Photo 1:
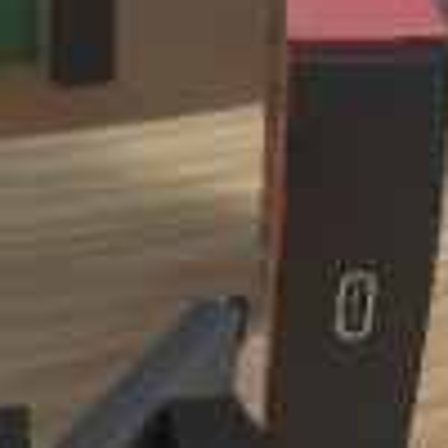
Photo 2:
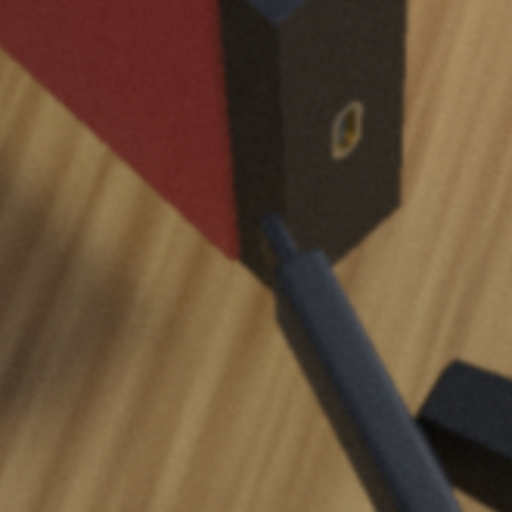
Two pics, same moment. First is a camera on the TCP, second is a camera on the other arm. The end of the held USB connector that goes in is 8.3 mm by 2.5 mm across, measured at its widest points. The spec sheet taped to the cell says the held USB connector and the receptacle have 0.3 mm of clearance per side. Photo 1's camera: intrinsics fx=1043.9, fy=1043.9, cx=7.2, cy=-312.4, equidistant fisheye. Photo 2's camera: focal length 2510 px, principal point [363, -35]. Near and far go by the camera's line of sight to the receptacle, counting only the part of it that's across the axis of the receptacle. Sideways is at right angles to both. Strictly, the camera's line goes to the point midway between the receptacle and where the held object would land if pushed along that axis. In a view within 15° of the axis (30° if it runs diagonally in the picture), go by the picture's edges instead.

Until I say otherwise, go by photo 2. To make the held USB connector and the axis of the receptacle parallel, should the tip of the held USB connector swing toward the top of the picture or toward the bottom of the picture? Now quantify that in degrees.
Down, 17°
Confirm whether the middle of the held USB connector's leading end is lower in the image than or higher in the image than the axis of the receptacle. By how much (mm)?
Lower, 13.9 mm
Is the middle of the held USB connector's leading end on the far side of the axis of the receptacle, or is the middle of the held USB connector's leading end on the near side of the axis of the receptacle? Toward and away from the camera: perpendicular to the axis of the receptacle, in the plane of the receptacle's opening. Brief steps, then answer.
Photo 2: tip at [269, 231], receptacle at [346, 130]
Photo 1: tip at [238, 320], receptacle at [355, 306]
Let g be the gap along the axis, d the offset away from photo 2's camera, and s the offset downward in photo 2
s ≈ 13.9 mm
In photo 2 it looks 0.8 mm out along the axis: 0.94 g + 0.35 d - 0.01 s = 0.8
In photo 1 it looks 0.0 mm out along the axis: 0.53 g + 0.84 d + 0.16 s = 0.0
Solving: g = 2.6 mm, d = -4.3 mm
So: Near side
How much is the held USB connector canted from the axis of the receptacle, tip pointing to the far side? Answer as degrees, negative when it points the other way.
7
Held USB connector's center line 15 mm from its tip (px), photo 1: [188, 380]
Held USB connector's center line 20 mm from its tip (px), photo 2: [350, 383]
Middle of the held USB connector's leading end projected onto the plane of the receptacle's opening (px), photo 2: [252, 216]
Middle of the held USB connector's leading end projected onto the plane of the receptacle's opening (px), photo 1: [239, 309]
